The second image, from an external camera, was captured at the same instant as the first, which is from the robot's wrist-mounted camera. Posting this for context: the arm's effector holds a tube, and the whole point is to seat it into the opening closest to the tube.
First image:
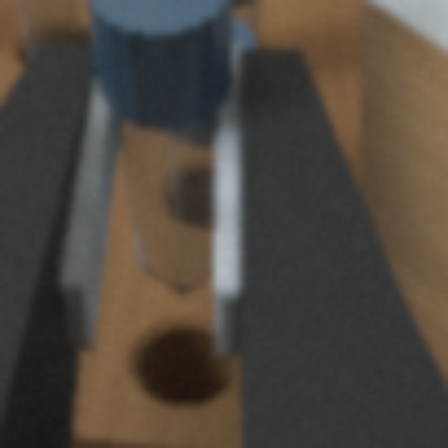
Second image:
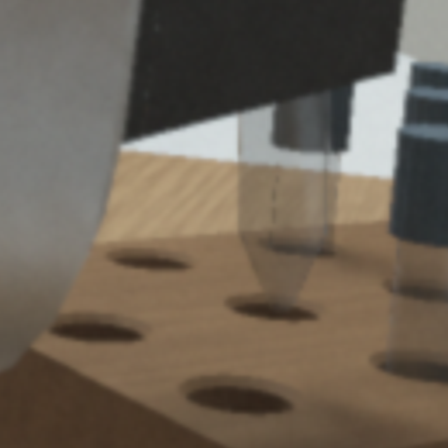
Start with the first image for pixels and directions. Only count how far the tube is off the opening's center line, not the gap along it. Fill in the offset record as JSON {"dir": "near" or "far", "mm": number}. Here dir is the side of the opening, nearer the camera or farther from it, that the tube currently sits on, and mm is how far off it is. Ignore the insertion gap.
{"dir": "far", "mm": 5.8}

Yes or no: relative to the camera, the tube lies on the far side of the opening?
Yes

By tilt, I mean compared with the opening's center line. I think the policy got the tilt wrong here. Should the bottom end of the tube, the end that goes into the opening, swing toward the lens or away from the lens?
toward

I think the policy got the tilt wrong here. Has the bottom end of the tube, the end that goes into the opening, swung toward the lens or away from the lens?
away
